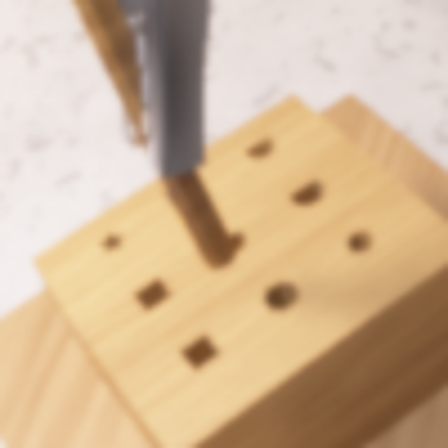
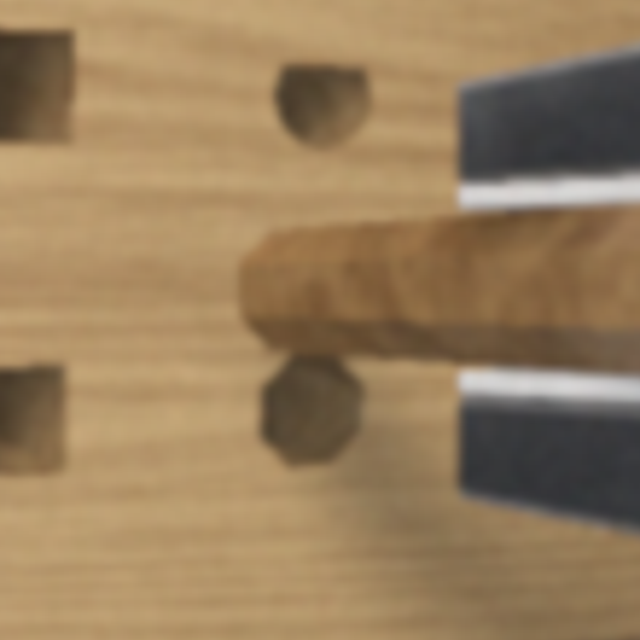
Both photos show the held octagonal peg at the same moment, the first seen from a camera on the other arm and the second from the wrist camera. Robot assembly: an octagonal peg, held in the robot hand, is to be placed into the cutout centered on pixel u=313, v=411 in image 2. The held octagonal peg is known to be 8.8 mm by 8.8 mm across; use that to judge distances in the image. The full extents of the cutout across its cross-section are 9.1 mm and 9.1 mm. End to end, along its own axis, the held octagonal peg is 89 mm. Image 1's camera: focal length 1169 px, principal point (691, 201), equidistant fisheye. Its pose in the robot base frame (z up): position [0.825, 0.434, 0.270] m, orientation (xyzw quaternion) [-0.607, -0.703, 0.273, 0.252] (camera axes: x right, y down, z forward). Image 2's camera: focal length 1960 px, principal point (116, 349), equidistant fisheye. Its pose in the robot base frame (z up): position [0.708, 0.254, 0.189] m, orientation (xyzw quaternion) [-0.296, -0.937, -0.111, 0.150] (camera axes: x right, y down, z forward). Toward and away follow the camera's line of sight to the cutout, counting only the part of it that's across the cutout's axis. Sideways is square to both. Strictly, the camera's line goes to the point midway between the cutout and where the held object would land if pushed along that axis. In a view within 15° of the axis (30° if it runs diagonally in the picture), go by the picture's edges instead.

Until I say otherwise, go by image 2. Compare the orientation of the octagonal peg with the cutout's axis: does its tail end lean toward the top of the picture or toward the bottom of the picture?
Up

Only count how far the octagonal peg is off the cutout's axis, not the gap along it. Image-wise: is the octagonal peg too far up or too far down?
Too far up

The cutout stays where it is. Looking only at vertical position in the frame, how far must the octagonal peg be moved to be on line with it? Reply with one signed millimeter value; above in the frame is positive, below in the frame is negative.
-8.4 mm

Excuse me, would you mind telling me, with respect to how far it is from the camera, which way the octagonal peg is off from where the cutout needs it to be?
Too near the camera

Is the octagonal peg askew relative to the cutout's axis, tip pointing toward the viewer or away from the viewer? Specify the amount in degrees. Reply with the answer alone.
Away, 4.8 degrees

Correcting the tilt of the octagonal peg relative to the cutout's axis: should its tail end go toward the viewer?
No

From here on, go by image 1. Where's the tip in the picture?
(221, 258)

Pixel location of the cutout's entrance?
(281, 295)

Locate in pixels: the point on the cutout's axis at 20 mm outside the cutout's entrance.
(262, 242)

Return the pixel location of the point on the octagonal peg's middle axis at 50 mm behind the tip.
(143, 105)

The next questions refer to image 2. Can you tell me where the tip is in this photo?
(292, 290)

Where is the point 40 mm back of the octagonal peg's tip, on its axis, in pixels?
(567, 289)

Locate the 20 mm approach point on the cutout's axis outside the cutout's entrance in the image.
(435, 452)

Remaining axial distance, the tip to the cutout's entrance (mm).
12.0 mm

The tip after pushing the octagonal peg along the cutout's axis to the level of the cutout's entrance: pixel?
(226, 276)

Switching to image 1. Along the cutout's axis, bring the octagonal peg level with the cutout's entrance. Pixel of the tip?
(234, 289)

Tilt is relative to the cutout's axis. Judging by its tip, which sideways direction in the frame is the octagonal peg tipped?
Right

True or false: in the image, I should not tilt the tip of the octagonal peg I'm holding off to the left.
False
